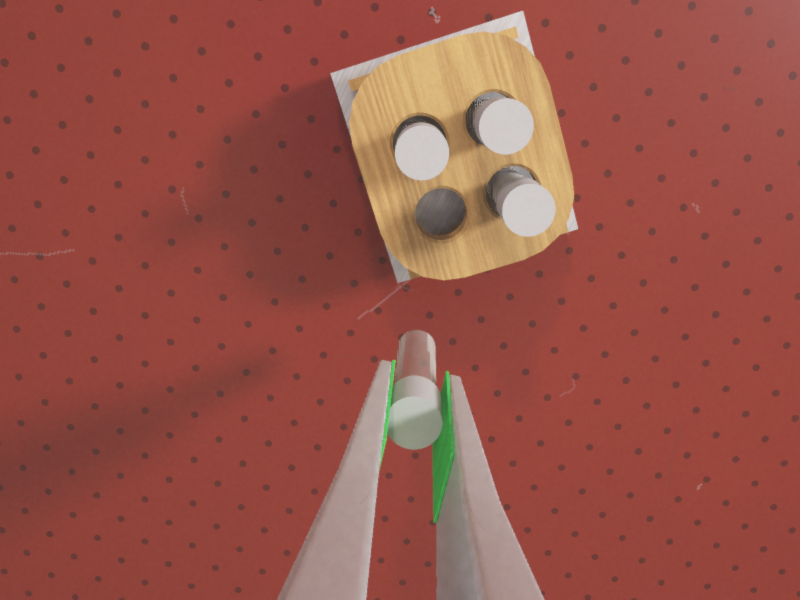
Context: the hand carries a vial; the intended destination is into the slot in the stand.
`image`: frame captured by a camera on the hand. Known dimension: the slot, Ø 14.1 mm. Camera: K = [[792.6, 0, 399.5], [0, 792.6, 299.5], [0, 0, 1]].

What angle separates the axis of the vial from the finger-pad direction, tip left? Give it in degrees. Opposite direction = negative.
0
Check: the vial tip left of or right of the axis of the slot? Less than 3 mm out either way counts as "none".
Left
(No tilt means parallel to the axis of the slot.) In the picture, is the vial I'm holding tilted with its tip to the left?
No
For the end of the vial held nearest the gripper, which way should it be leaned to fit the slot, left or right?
right
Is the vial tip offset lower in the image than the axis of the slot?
Yes
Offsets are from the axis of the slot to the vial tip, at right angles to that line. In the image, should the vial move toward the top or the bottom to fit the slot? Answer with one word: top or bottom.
top
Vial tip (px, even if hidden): (416, 346)
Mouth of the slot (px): (441, 214)
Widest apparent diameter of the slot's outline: 53 px
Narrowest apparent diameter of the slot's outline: 51 px
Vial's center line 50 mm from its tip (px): (413, 420)
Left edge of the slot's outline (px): (414, 214)
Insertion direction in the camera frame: [0.01, -0.27, 0.96]
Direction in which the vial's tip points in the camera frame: [0.03, -0.26, 0.96]
